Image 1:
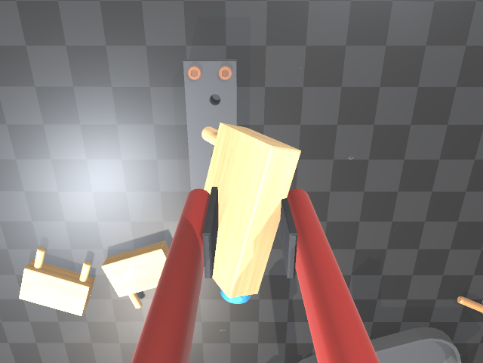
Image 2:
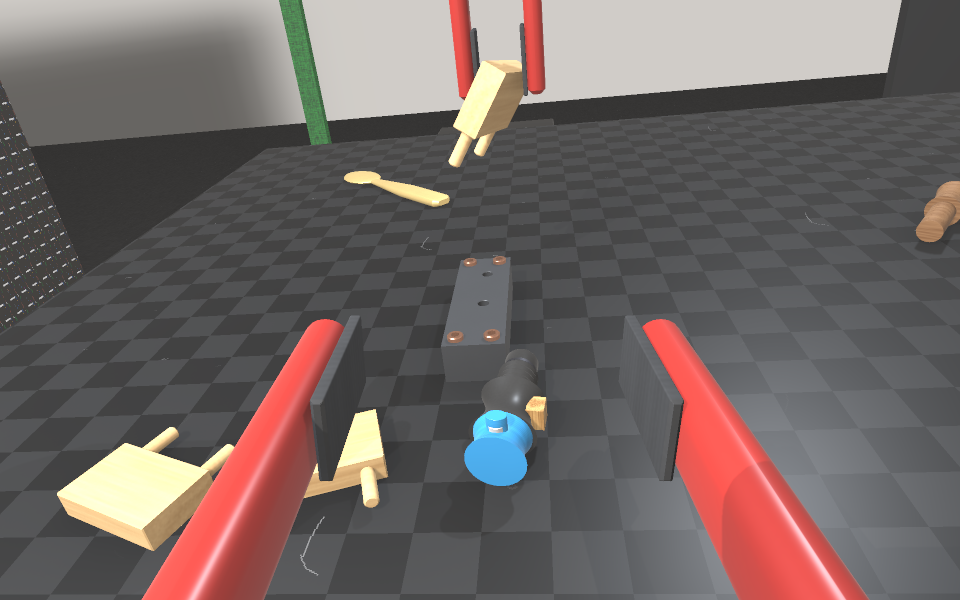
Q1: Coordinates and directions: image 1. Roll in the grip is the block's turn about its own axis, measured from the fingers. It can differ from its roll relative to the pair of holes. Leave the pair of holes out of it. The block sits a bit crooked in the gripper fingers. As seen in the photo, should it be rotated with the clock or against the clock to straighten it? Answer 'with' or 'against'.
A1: against

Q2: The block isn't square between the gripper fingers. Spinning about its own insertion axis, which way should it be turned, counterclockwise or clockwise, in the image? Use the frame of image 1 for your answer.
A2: counterclockwise

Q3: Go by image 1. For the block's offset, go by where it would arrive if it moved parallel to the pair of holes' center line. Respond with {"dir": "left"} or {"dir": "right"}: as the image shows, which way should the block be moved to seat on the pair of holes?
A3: {"dir": "right"}

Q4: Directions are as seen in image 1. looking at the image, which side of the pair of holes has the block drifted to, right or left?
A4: left

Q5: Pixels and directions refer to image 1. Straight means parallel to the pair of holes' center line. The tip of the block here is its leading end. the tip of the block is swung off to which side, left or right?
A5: left

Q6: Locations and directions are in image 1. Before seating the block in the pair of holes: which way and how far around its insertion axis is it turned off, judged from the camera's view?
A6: clockwise 16.7°

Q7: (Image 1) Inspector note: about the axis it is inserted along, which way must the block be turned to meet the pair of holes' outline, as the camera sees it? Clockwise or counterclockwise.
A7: counterclockwise
